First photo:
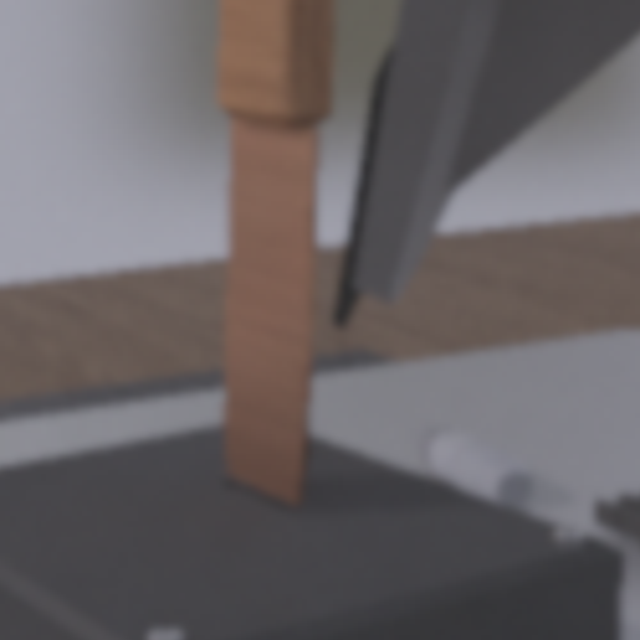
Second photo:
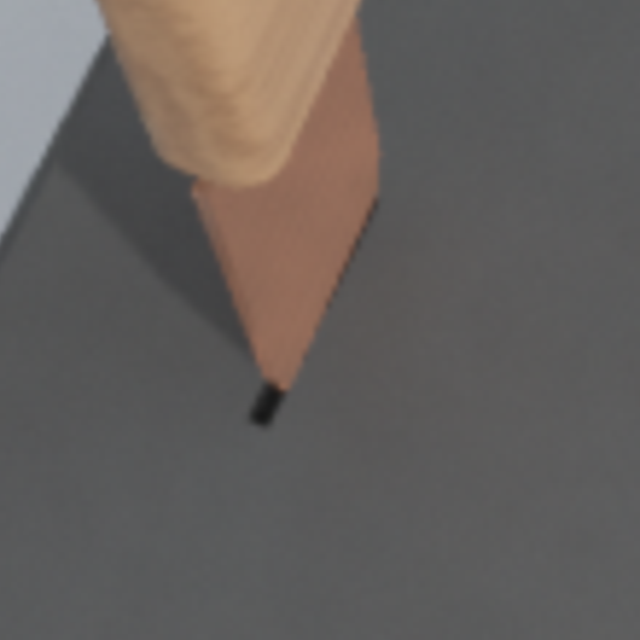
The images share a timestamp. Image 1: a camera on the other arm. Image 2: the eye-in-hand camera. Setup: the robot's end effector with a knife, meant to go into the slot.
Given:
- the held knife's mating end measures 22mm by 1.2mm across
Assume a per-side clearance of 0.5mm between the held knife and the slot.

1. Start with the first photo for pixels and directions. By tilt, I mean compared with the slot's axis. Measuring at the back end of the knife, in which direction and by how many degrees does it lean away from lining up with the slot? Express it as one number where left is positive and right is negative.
-4°
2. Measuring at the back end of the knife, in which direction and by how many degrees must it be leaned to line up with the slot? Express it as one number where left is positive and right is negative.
+4°
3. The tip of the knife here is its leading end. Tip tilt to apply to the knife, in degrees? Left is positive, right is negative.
-4°
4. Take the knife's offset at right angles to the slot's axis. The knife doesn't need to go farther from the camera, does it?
Yes, it does.
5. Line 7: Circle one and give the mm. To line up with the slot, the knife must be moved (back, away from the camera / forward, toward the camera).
Back, away from the camera, 2 mm
